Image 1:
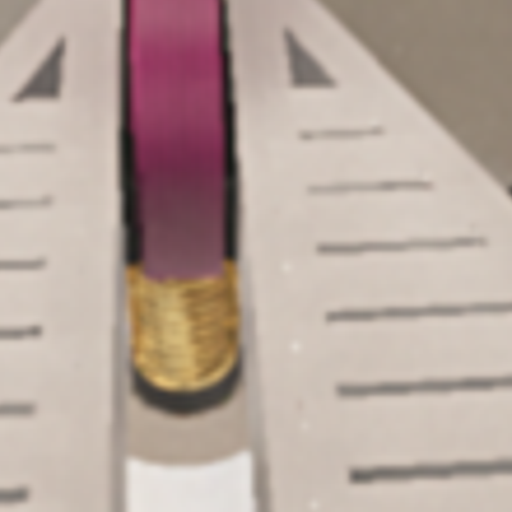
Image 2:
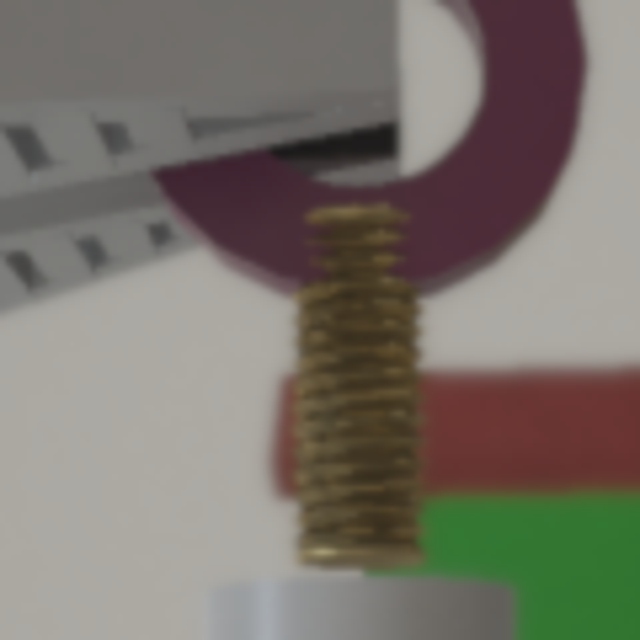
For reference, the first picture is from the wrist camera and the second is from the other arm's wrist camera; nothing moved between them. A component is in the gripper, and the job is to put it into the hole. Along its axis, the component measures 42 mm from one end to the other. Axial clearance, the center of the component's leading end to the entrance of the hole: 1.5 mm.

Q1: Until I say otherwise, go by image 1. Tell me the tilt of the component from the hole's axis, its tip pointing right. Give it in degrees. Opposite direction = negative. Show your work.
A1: Tip at [185, 344]
30 mm back along its center line: [175, 38]
If it were straight, that would be at [175, 38]
The difference has a component of 0.0 px left
At about 16.12 px/mm, that's 0.0 / 16.12 = 0.0 mm
Its tail end leans asin(0.0 / 30) = 0° that way
Final answer: 0
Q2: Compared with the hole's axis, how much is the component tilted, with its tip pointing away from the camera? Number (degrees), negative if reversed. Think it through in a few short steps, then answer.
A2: If it were straight, the component would be seen about 37° from end-on
It's seen about 37° from end-on
Its tail end leans 37 - 37 = 0°
Final answer: 0
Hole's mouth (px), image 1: [185, 358]
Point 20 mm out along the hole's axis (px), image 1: [179, 167]
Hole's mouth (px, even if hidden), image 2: [359, 590]
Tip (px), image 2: [359, 564]
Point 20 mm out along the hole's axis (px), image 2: [358, 247]
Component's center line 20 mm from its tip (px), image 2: [358, 222]
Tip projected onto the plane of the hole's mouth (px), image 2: [359, 590]
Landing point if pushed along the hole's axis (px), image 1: [185, 358]
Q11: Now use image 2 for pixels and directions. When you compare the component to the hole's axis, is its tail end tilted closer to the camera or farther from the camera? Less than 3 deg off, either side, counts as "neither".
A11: neither
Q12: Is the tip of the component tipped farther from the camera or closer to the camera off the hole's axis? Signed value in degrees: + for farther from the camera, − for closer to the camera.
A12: 0
